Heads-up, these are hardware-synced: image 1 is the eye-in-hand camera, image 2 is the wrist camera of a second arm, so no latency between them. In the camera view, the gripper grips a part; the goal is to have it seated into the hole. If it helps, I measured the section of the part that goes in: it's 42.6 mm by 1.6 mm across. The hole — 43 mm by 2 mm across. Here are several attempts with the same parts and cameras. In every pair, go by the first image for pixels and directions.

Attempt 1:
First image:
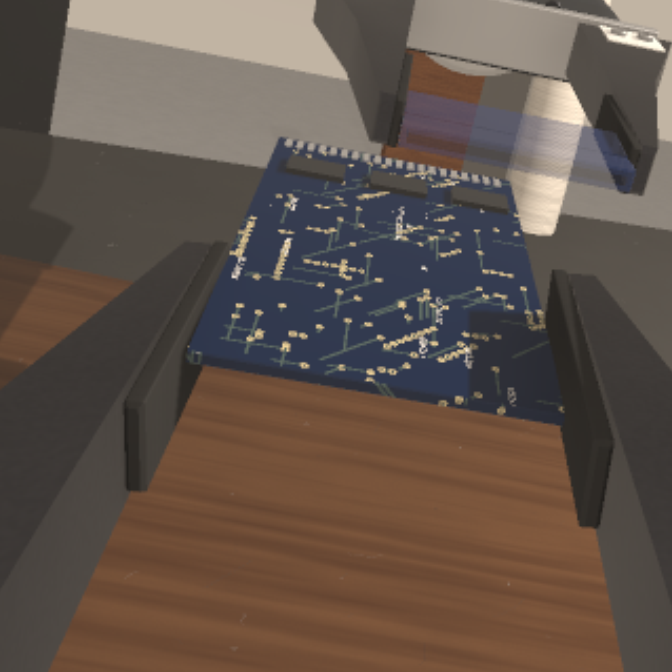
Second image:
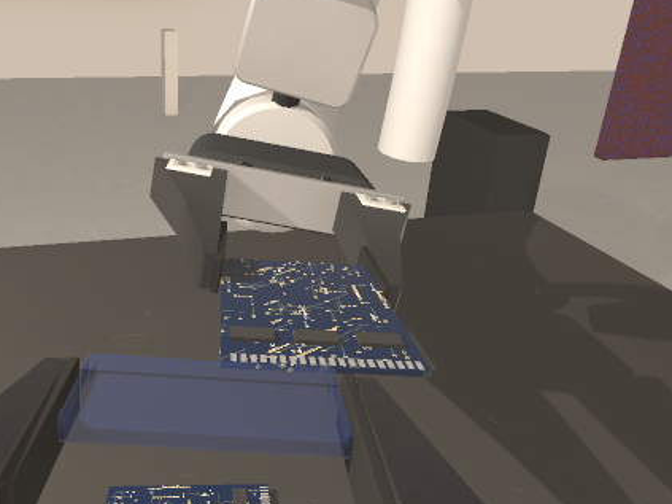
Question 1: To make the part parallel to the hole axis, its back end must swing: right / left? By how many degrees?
Left, 2°
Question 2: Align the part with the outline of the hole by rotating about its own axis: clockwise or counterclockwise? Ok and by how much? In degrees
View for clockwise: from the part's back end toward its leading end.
0°
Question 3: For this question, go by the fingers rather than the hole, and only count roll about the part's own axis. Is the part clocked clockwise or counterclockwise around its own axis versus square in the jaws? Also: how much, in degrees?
Clockwise, 7°
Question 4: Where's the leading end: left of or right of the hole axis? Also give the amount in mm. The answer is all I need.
Left, 22.8 mm
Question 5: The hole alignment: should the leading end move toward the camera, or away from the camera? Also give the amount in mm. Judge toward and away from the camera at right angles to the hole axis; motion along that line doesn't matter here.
Away, 3.1 mm

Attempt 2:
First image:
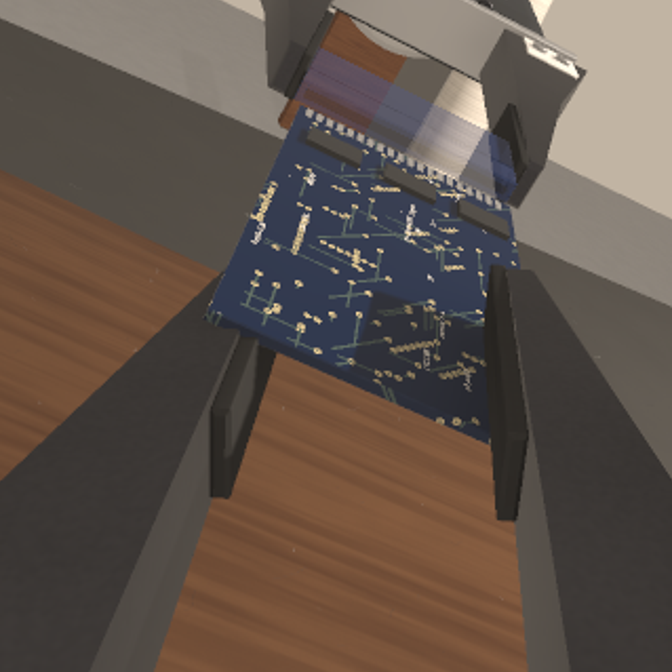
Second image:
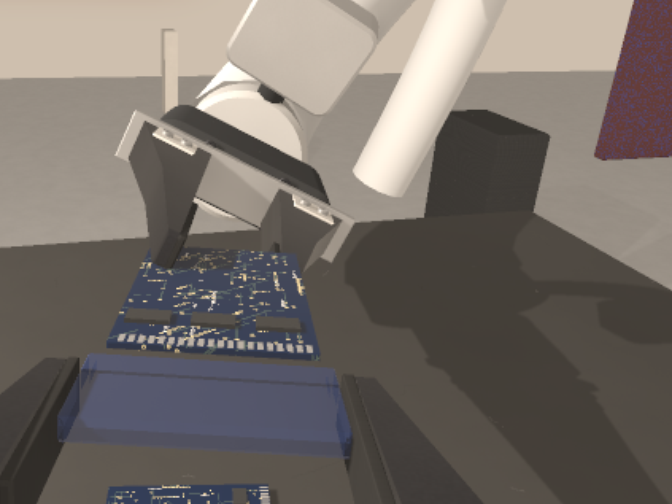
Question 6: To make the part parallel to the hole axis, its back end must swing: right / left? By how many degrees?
0°
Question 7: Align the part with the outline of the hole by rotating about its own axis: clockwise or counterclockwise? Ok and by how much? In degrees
0°
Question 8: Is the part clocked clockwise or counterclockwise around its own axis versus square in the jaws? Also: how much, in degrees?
Clockwise, 23°
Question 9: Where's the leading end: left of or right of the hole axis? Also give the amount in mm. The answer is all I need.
0.0 mm
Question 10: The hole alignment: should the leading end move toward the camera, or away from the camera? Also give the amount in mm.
0.0 mm
